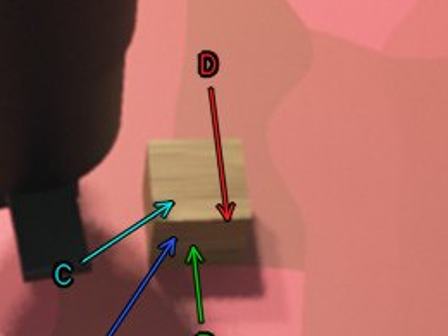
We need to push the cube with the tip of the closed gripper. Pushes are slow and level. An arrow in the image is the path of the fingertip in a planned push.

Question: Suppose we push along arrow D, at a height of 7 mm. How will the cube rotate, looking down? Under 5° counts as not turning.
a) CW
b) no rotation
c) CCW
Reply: a
